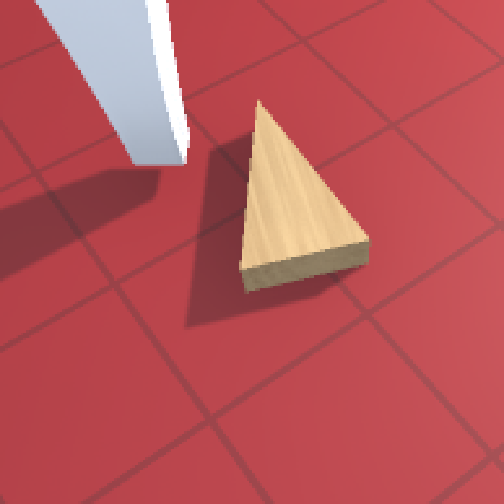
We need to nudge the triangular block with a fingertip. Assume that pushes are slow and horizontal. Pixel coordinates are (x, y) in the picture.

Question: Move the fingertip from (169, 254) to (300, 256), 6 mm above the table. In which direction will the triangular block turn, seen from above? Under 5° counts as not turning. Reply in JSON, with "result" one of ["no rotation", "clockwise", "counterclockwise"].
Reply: {"result": "counterclockwise"}
